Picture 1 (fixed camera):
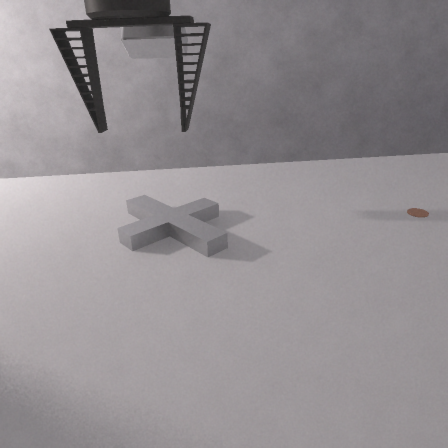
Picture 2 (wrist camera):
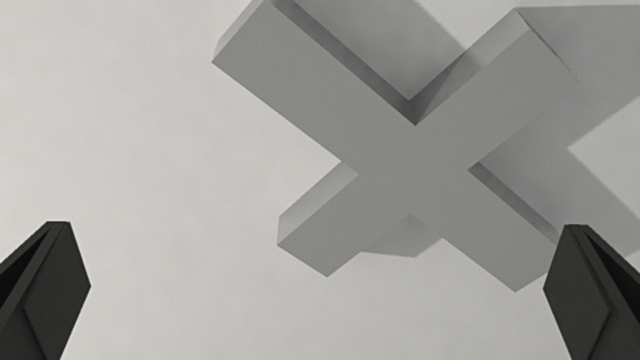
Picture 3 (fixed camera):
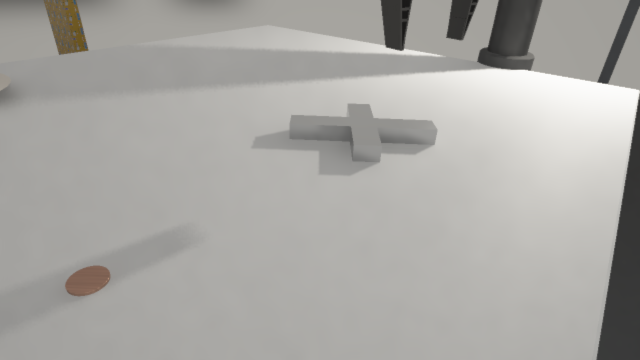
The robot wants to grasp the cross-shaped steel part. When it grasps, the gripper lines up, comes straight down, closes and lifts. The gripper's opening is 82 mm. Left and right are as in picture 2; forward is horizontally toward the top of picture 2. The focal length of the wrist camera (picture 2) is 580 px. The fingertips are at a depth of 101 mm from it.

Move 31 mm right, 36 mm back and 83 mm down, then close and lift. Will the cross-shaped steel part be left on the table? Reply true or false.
false
